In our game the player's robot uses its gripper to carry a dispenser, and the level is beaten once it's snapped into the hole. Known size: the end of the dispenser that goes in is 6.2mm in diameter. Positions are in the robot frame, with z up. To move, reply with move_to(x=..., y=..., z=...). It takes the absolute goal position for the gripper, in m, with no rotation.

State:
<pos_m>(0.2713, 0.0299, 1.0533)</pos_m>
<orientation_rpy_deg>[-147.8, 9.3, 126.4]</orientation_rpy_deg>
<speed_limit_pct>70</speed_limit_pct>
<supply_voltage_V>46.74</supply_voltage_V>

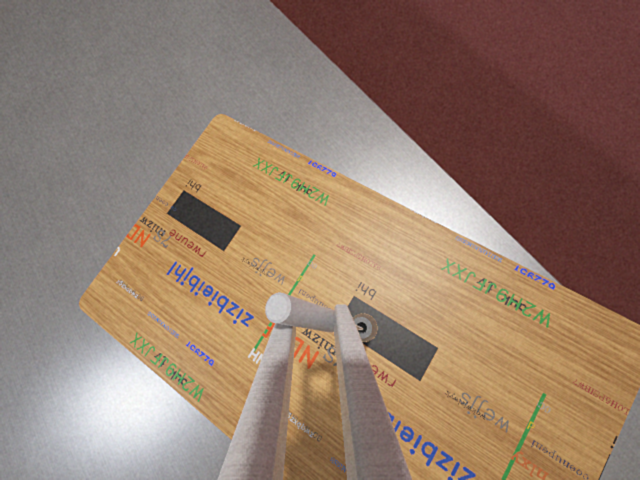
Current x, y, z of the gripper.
(0.2713, 0.0299, 1.0533)

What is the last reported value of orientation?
[-147.8, 9.3, 126.4]
